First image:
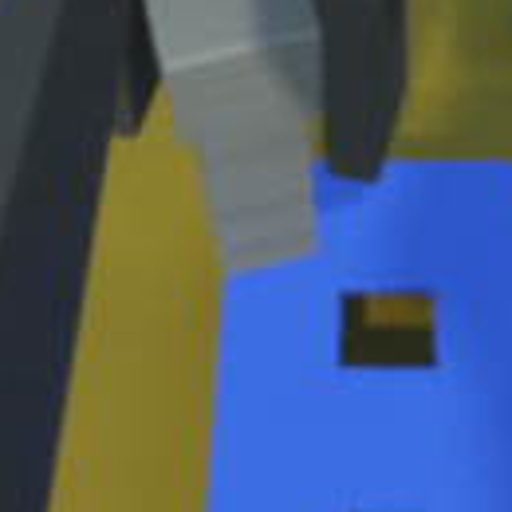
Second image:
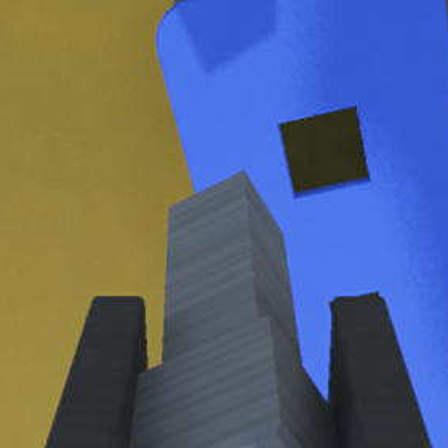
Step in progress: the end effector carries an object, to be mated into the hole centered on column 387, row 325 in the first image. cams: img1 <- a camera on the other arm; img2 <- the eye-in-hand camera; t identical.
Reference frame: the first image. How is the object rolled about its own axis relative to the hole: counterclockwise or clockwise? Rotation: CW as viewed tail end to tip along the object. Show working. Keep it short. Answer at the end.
Across its tip, its midline runs from (219,236) to (300,216)
Matched to the hole, that would run from (218,225) to (301,226)
So it's rolled about 16° counterclockwise
Final answer: Counterclockwise

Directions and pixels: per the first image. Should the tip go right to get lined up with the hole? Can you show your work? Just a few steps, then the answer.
Tip at (259,226), hole at (387,325)
Gap along the axis ≈ 24.7 mm
Pushed straight in, it lands at (267,321)
Its miss has a component of 120.0 px left
Scale that way ≈ 6.38 px/mm
Offset = 120.0 / 6.38 = 18.8 mm
Final answer: Yes

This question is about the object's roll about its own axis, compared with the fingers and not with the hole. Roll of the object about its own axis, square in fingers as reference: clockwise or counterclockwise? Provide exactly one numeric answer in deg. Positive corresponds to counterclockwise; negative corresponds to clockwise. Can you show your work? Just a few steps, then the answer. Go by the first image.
Across its tip, its midline runs from (219,236) to (300,216)
Square in the fingers, that would run from (219,217) to (299,234)
So it's rolled about 29° counterclockwise
Final answer: 29

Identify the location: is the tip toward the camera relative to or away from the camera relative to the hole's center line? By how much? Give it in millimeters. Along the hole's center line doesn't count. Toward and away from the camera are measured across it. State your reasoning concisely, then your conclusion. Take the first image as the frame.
The first image: tip at (259,226), hole at (387,325)
The second image: tip at (226,217), hole at (325,152)
Let g be the gap along the axis, d the offset away from the first image's camera, and s the offset to the right in the first image
s ≈ -18.8 mm
In the first image it looks 14.3 mm out along the axis: 0.56 g + 0.83 d + 0.05 s = 14.3
In the second image it looks 5.7 mm out along the axis: 0.31 g - 0.95 d + 0.01 s = 5.7
Solving: g = 24.5 mm, d = 1.8 mm
Final answer: 1.8 mm away

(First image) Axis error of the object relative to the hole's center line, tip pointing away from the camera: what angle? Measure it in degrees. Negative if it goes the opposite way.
10

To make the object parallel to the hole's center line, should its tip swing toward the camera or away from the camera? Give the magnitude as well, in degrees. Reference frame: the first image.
10° toward

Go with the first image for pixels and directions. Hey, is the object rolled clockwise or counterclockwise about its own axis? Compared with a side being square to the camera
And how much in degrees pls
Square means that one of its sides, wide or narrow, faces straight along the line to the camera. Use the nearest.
7° counterclockwise

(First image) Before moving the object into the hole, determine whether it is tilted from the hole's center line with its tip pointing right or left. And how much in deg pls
1° right
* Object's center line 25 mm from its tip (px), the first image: (248,142)
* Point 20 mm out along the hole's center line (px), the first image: (387,249)
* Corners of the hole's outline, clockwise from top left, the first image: (340,285), (434,285), (436,367), (338,366)
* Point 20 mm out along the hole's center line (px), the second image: (334,187)
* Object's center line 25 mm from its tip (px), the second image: (231,305)
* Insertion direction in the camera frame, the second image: [0.00, -0.44, 0.90]
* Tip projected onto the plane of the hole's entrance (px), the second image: (228,171)

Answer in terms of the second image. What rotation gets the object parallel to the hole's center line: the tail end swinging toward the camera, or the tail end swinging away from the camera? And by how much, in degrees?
10° toward

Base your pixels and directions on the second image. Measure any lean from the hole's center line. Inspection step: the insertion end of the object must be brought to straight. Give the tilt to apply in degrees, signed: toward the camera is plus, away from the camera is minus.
-10°
